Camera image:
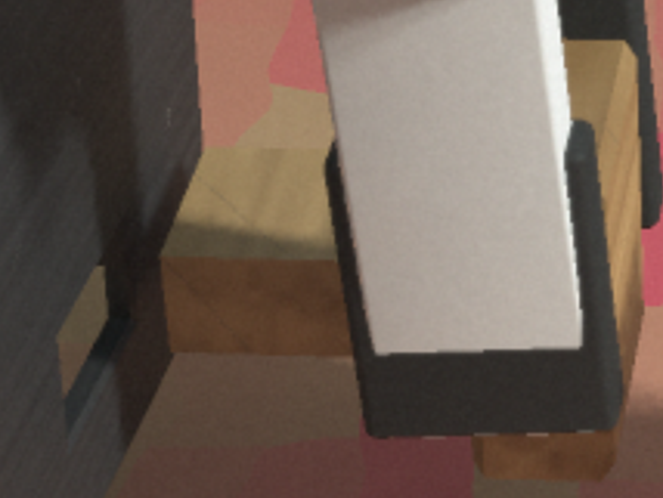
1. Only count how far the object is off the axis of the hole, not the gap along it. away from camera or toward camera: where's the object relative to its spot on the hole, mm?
away from camera, 13.3 mm
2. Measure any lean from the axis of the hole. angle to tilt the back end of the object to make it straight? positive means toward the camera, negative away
+2°
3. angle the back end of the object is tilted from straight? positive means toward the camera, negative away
-2°
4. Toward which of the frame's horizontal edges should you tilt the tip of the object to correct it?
Toward the top edge
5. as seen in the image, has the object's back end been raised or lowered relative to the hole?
it's been raised.
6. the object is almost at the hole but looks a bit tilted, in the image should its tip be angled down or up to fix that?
its tip should be angled up.
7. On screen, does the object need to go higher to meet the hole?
No
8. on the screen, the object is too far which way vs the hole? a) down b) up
b
